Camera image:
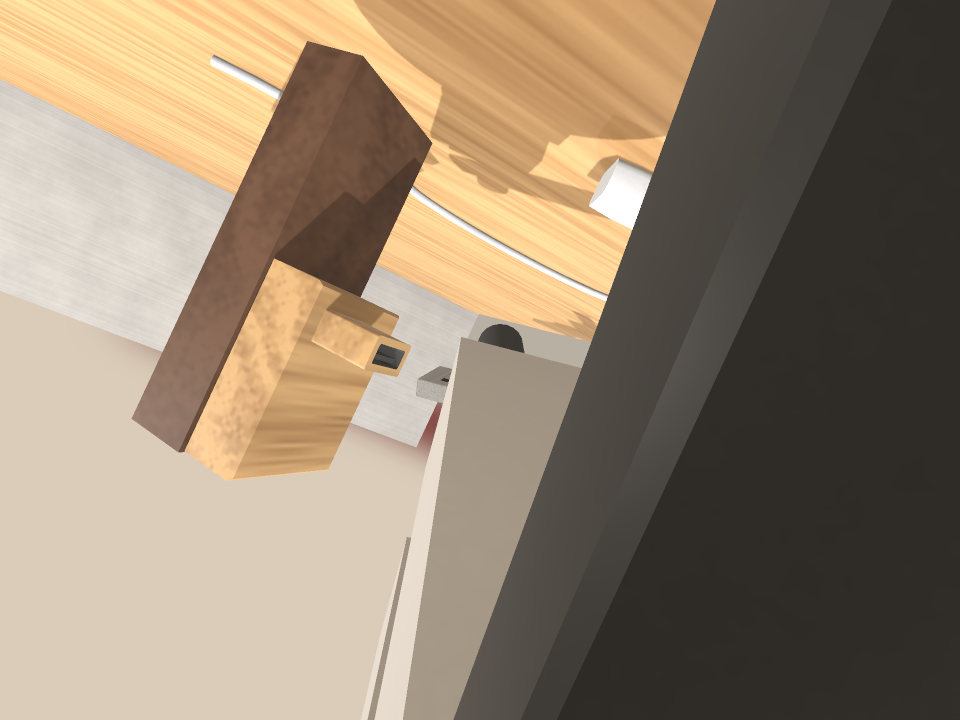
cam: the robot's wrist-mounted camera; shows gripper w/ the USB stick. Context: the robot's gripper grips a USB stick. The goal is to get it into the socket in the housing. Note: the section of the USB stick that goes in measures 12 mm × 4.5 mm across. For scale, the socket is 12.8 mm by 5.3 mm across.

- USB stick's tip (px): (427, 380)
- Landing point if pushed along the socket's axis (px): (387, 359)

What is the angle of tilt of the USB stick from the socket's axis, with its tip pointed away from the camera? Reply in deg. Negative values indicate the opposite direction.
-2

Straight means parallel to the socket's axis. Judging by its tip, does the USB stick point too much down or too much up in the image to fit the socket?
down

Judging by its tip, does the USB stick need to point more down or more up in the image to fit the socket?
up

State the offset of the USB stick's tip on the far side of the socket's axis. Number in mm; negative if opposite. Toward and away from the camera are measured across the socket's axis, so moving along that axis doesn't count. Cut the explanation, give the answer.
0
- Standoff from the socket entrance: 12 mm
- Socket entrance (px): (389, 357)
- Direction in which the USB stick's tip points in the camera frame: [-0.93, -0.22, 0.29]

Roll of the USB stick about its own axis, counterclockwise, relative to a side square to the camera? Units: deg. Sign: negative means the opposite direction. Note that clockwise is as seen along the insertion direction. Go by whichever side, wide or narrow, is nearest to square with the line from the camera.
22
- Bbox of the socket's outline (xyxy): [371, 343, 405, 369]

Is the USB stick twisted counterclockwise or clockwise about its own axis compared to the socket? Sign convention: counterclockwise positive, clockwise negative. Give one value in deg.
21

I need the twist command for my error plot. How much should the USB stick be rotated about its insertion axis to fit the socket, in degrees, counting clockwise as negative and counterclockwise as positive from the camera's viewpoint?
-21°
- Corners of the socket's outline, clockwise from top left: (380, 343), (405, 351), (397, 369), (371, 363)
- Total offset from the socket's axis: 1 mm
